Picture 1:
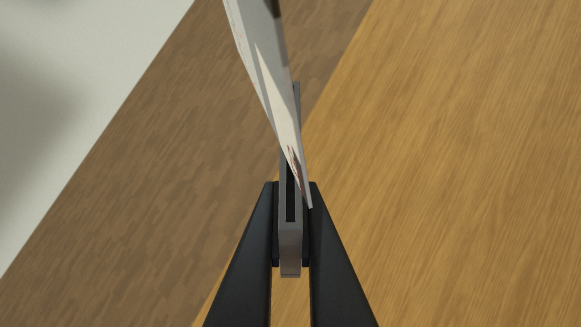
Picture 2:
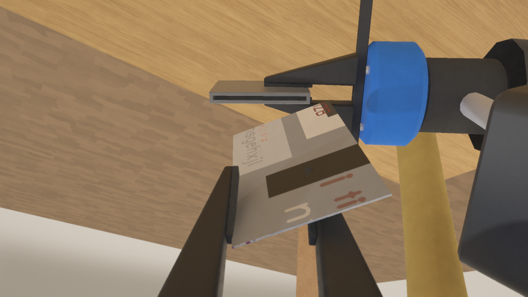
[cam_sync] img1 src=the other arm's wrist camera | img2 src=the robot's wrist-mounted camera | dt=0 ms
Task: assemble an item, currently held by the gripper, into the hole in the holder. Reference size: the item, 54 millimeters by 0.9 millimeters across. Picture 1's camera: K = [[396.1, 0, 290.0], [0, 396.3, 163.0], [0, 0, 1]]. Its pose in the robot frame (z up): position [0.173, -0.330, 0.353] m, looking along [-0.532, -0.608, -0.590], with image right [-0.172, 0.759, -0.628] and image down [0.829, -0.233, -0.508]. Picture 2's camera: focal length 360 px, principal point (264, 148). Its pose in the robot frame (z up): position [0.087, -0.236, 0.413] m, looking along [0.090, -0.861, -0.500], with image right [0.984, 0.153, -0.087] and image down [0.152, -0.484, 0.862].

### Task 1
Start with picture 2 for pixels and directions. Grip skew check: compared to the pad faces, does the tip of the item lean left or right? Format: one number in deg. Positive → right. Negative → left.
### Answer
-6
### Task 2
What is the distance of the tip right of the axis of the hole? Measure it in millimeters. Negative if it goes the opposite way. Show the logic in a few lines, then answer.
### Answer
Tip at (280, 118), hole at (259, 98)
Gap along the axis ≈ 25.8 mm
Pushed straight in, it lands at (279, 106)
Its miss has a component of 20.0 px right
Scale that way ≈ 1.67 px/mm
Offset = 20.0 / 1.67 = 12.0 mm
Answer: +12.0
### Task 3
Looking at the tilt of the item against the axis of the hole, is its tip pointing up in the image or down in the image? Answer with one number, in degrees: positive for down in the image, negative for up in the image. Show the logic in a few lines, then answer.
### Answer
Tip at (280, 118)
50 mm back along its center line: (294, 165)
If it were straight, that would be at (282, 153)
The difference has a component of 13.2 px down in the image
At about 2.28 px/mm, that's 13.2 / 2.28 = 5.8 mm
Its tail end leans asin(5.8 / 50) = 7° that way, so its tip points up in the image
Answer: -7
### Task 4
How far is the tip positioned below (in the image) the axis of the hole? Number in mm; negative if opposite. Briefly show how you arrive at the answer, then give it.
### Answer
Tip at (280, 118), hole at (259, 98)
Gap along the axis ≈ 25.8 mm
Pushed straight in, it lands at (279, 106)
Its miss has a component of 8.4 px down in the image
Scale that way ≈ 1.64 px/mm
Offset = 8.4 / 1.64 = 5.1 mm
Answer: +5.1
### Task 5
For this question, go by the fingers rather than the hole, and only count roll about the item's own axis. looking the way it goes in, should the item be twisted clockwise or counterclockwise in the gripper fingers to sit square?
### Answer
clockwise
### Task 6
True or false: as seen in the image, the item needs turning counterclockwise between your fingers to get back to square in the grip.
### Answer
False
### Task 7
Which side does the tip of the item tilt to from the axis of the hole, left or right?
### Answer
Left
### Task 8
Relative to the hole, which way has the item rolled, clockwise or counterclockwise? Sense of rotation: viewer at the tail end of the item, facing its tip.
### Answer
Counterclockwise
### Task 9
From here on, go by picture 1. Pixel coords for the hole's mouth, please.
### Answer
(290, 144)
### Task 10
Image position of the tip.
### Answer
(270, 118)
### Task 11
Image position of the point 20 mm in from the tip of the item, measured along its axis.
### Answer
(255, 61)
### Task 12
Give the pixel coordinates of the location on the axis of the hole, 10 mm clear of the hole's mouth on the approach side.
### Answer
(290, 124)
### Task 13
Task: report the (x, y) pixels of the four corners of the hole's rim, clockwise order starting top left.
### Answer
(286, 84), (294, 84), (295, 222), (285, 222)
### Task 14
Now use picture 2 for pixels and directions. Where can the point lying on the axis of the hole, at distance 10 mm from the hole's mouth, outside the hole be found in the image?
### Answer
(259, 102)
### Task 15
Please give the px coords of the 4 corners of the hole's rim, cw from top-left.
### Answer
(212, 95), (306, 96), (306, 100), (213, 100)
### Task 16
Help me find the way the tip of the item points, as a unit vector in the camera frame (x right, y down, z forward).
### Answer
[-0.07, -0.46, 0.88]
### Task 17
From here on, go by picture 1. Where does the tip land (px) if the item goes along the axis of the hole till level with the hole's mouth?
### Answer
(273, 175)
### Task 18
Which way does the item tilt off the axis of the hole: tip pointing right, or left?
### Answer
Right
